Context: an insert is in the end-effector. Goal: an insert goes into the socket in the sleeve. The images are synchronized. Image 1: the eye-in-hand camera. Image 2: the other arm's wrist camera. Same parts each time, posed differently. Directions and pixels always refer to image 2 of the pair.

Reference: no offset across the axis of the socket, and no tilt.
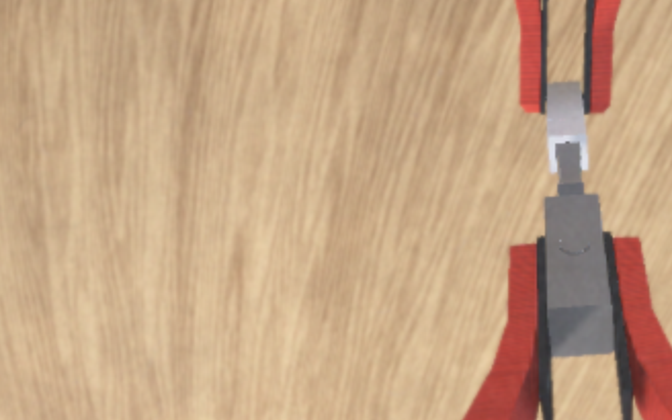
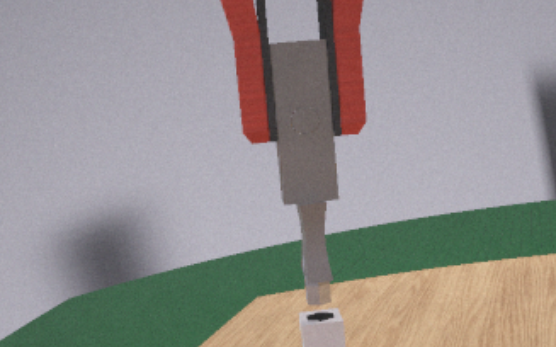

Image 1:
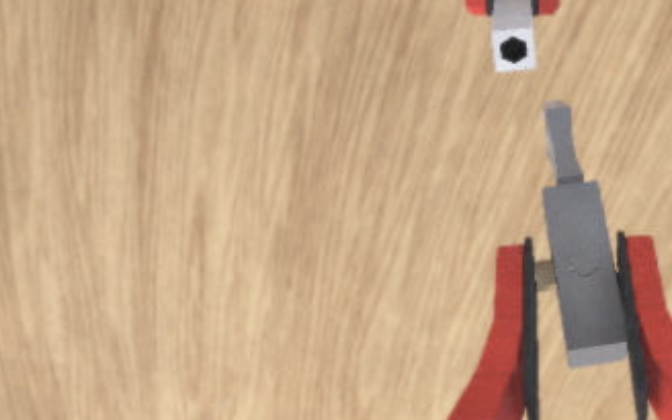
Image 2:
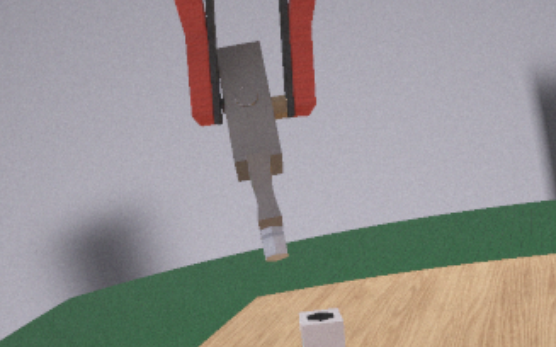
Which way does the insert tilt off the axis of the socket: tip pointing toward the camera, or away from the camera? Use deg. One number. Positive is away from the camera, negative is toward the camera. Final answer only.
-27

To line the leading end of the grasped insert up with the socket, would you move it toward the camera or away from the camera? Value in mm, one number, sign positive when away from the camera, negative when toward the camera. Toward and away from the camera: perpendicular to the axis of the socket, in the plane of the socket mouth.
-6.9

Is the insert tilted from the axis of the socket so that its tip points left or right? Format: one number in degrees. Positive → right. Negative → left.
5

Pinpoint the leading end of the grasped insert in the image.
(276, 257)

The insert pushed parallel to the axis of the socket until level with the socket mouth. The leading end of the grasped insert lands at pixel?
(282, 309)

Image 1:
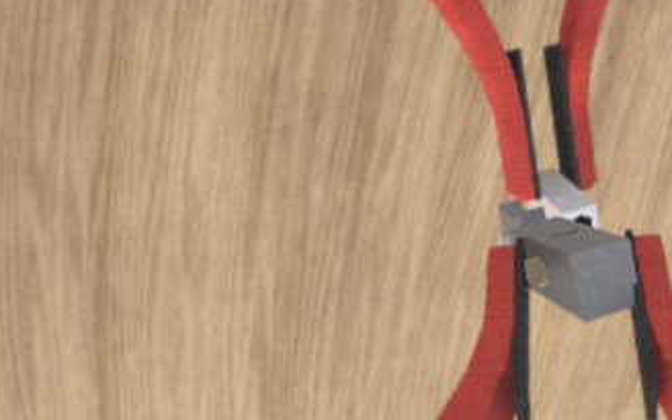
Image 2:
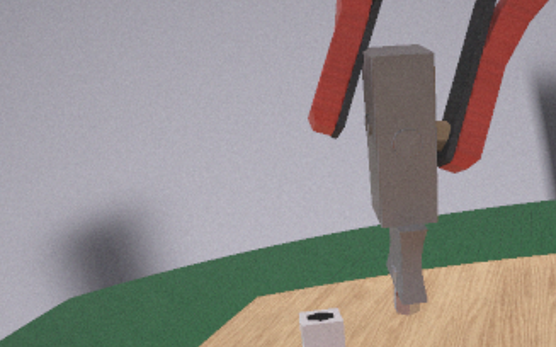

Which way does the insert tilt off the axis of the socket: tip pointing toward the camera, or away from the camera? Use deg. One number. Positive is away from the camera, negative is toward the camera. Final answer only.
15

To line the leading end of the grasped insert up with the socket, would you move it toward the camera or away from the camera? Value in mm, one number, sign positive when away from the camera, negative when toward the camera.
1.1

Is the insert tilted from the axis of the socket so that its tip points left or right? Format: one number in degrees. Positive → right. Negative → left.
1

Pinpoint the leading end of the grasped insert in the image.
(407, 308)

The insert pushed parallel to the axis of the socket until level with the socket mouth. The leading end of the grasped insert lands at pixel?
(407, 312)

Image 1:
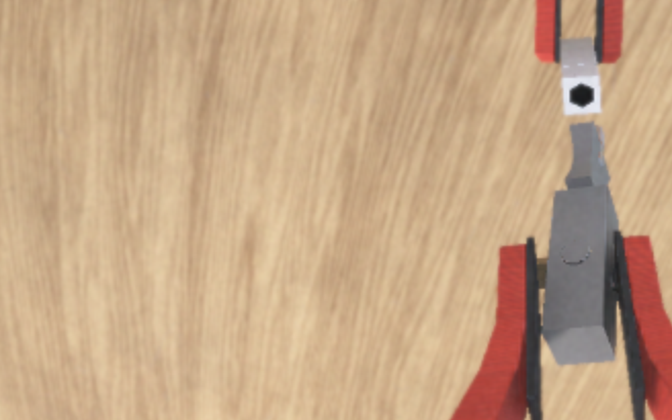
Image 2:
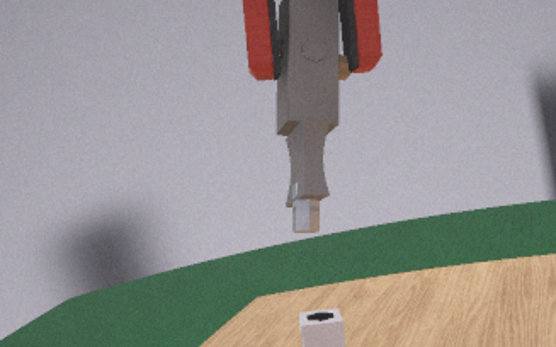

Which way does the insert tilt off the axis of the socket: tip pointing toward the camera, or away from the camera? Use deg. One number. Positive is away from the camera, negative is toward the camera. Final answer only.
-16

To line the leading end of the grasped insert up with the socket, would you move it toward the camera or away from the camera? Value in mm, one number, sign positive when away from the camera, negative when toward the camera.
-0.5

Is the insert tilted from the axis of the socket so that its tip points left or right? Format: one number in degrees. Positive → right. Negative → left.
-5

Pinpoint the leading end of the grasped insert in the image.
(306, 231)

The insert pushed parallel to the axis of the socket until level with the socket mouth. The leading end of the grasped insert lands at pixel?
(314, 316)

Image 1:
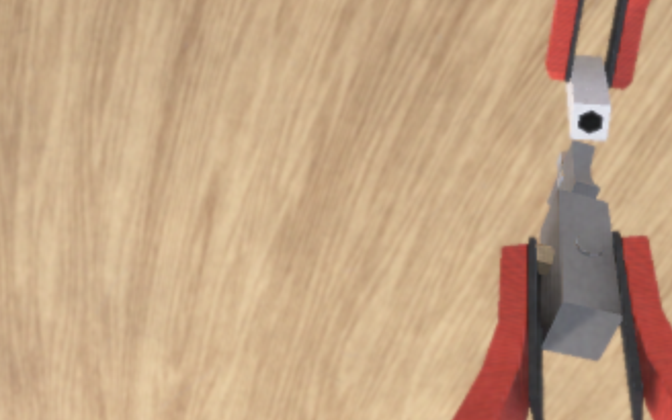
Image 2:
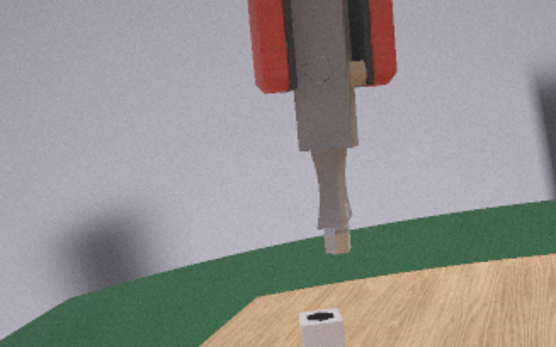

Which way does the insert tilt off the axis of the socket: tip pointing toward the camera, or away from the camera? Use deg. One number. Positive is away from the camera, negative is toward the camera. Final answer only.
0

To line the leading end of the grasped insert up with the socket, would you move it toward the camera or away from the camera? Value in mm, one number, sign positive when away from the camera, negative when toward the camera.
-2.4

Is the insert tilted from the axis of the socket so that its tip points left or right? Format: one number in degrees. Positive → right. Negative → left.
0

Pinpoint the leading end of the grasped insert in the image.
(338, 251)

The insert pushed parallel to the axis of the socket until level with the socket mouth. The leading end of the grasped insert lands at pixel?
(343, 310)
